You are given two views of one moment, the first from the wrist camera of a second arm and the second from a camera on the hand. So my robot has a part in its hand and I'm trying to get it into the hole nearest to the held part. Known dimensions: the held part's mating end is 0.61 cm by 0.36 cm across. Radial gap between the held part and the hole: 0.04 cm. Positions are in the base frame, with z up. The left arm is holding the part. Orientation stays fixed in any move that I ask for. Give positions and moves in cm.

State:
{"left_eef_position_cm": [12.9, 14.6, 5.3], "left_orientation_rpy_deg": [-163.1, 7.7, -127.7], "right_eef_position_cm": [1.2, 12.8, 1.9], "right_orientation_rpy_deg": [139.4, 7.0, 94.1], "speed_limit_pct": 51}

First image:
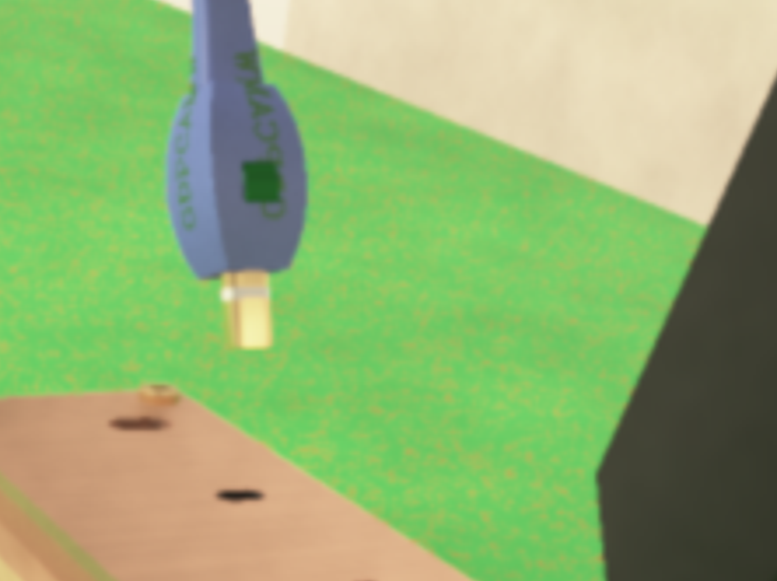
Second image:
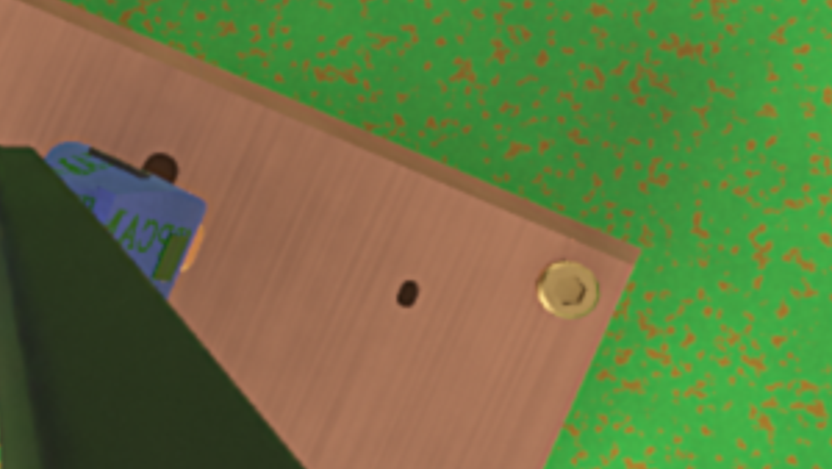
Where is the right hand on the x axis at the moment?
1.2 cm

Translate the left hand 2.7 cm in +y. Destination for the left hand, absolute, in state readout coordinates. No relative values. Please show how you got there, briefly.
Now at [12.9, 14.6, 5.3]
Move by [0.0, 2.7, 0.0]
x: 12.9 + 0.0 = 12.9
y: 14.6 + 2.7 = 17.3
z: 5.3 + 0.0 = 5.3
Answer: [12.9, 17.3, 5.3]
